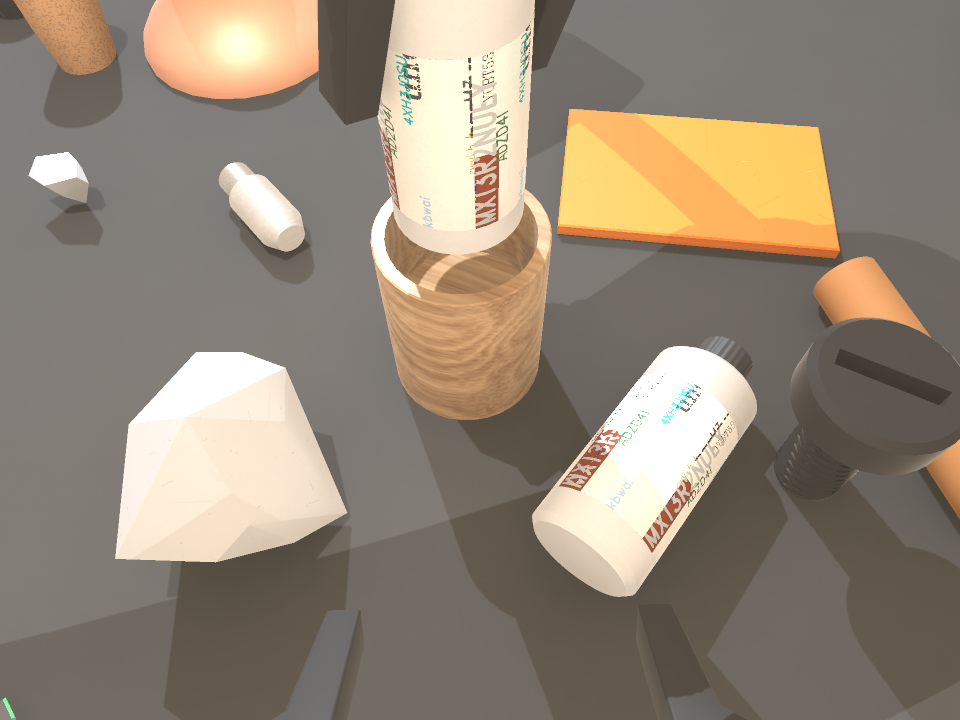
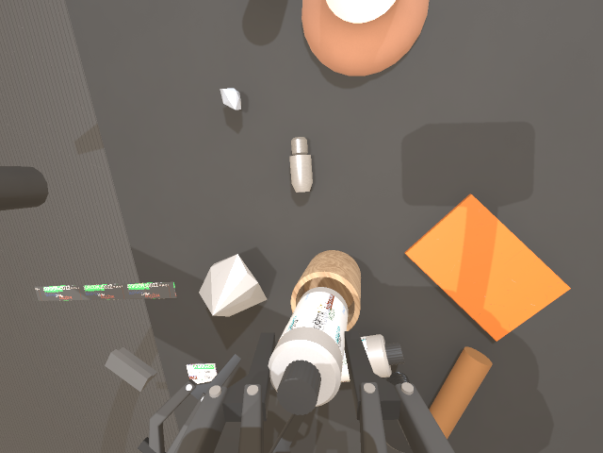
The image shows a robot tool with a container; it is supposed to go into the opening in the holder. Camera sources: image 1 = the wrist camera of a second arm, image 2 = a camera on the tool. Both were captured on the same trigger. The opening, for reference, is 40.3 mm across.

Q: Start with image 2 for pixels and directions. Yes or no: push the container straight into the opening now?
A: Yes. It's lined up and straight, so slide it straight in.
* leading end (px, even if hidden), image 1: [458, 210]
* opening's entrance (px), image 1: [461, 232]
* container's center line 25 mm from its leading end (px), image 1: [454, 130]
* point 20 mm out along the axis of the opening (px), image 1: [458, 175]
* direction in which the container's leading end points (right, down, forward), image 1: [0.01, 0.53, 0.85]
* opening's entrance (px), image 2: [324, 305]
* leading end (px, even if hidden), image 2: [323, 309]
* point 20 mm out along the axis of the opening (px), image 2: [320, 319]
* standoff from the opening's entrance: 7.9 mm
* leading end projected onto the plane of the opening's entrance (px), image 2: [324, 304]
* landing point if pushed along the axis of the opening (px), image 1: [460, 231]
